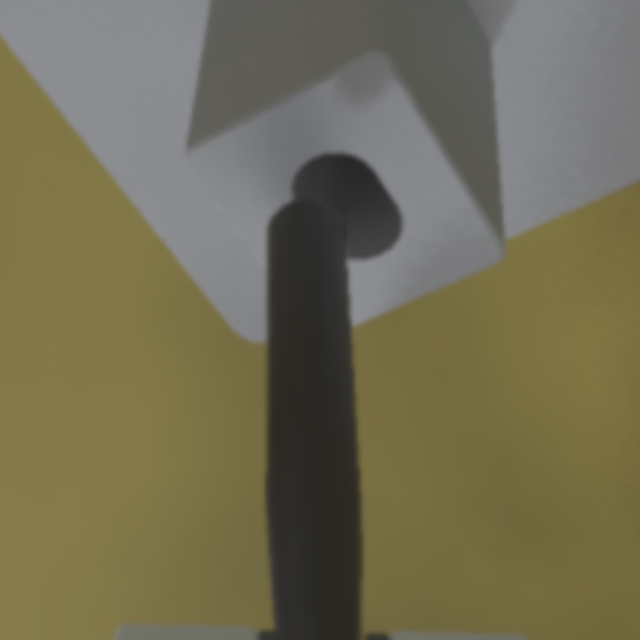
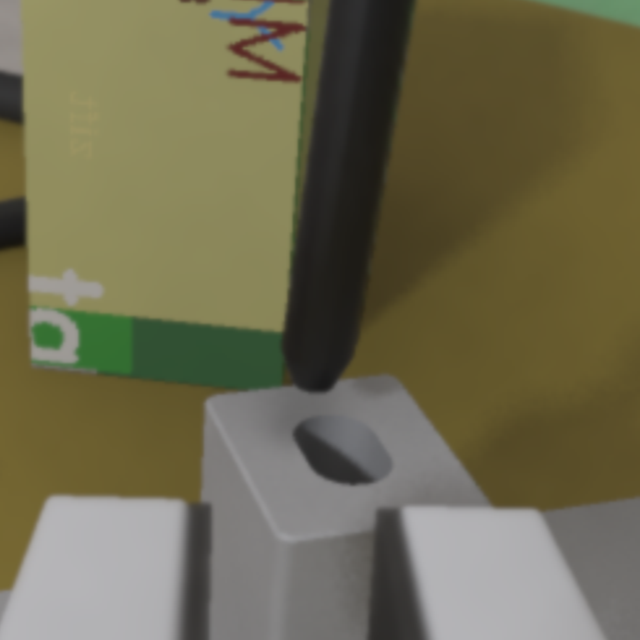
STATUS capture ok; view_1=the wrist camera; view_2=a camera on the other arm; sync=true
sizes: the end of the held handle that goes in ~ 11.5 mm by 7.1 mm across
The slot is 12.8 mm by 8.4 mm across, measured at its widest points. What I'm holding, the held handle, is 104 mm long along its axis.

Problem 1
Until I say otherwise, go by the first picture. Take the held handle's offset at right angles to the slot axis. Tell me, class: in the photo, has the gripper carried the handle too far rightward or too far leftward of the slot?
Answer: It has carried it too far leftward.

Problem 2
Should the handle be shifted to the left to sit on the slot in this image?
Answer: No

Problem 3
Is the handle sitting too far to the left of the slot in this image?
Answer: Yes

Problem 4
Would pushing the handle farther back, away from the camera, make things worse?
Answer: No

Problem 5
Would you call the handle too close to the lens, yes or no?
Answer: Yes

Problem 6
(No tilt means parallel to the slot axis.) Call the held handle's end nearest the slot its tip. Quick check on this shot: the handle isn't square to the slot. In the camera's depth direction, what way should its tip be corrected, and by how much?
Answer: Toward the camera, 2°

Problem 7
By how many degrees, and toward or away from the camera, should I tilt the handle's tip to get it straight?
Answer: 2 degrees, toward the camera.

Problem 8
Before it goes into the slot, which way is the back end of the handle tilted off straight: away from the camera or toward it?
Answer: The back end is tilted 2° toward the camera.

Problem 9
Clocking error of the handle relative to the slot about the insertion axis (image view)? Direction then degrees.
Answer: CW 29 deg

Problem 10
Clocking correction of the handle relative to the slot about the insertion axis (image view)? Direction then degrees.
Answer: CCW 29 deg

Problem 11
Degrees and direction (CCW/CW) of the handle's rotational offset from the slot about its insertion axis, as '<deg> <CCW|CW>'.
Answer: 29 CW

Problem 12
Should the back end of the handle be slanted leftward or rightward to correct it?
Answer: It should be slanted leftward.

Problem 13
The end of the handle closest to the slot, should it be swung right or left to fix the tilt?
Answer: It should be swung right.

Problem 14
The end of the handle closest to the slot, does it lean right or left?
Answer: It leans left.
